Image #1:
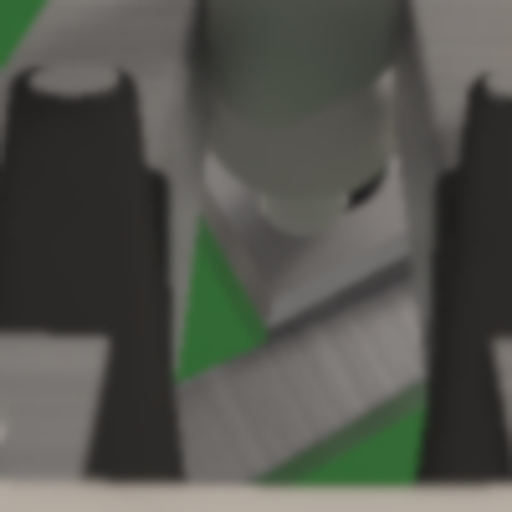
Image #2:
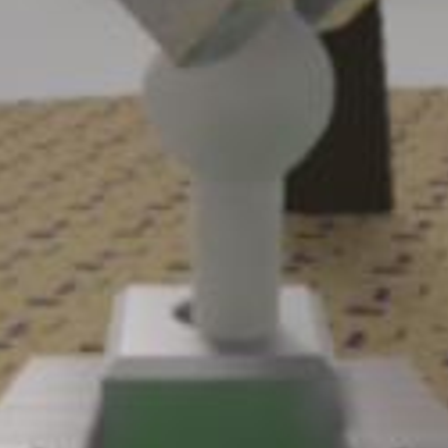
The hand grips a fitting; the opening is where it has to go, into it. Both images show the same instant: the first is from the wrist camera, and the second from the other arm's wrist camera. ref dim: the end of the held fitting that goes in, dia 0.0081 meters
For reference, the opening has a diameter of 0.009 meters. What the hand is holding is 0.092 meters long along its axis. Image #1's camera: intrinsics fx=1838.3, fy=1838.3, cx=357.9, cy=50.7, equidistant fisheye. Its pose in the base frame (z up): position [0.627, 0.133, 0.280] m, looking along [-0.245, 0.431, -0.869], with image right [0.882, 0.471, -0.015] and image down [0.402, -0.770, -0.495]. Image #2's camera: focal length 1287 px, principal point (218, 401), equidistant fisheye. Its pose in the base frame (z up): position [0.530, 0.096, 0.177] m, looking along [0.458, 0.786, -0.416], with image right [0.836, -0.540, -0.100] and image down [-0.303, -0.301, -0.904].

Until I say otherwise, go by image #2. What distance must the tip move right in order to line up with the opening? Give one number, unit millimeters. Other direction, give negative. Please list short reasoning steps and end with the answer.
Tip at (236, 324), opening at (221, 311)
Gap along the axis ≈ 0.2 mm
Pushed straight in, it lands at (236, 325)
Its miss has a component of 14.3 px right
Scale that way ≈ 10.64 px/mm
Offset = 14.3 / 10.64 = 1.3 mm
=> -1.3

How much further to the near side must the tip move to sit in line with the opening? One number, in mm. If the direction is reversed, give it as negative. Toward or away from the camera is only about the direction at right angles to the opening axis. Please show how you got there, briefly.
Image #2: tip at (236, 324), opening at (221, 311)
Image #1: tip at (303, 193), opening at (334, 162)
Let g be the gap along the axis, d the offset away from image #2's camera, and s the offset to the right in image #2
s ≈ 1.3 mm
In image #2 it looks -1.2 mm out along the axis: 0.93 g + 0.36 d = -1.2
In image #1 it looks -2.6 mm across the axis (right is positive): 0.86 d + 0.51 s = -2.6
Solving: g = 0.2 mm, d = -3.8 mm
=> -3.8

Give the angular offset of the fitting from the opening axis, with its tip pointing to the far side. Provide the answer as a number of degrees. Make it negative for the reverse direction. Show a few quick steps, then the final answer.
Tip at (236, 324)
20 mm back along its center line: (237, 113)
If it were straight, that would be at (237, 113)
The difference has a component of 0.0 px to the near side
At about 2.36 px/mm, that's 0.0 / 2.36 = 0.0 mm
Its back end leans asin(0.0 / 20) = 0° that way
=> 0
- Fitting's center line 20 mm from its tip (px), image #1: (303, 105)
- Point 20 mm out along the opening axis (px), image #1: (338, 71)
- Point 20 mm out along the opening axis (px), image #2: (222, 106)
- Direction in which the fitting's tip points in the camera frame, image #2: [0.00, 0.91, 0.42]
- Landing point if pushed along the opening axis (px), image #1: (303, 193)
